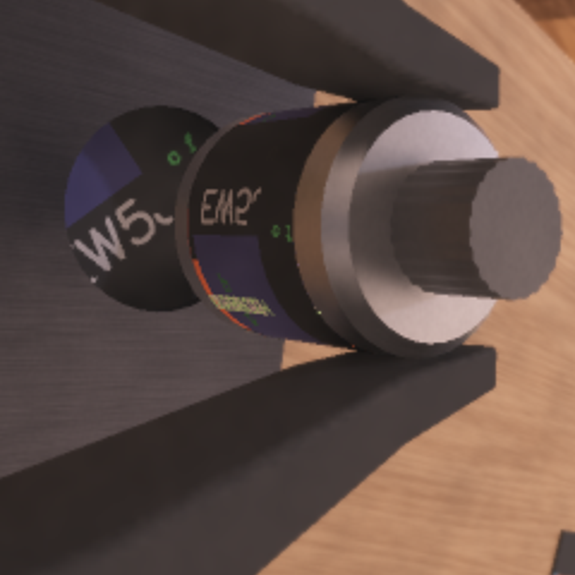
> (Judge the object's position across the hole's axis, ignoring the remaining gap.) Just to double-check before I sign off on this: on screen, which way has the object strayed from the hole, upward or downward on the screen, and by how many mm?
Downward, 0.8 mm
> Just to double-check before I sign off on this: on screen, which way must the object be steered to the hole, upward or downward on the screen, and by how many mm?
Upward, 0.8 mm
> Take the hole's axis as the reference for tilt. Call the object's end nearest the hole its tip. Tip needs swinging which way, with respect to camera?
Toward the camera.
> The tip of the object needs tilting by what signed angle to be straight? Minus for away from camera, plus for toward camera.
+4°
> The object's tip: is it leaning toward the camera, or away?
away
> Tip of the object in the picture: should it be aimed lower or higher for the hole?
higher
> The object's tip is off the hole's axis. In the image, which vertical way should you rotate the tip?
Up
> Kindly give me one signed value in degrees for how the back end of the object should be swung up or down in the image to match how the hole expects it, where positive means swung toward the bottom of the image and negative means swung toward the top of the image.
+3°
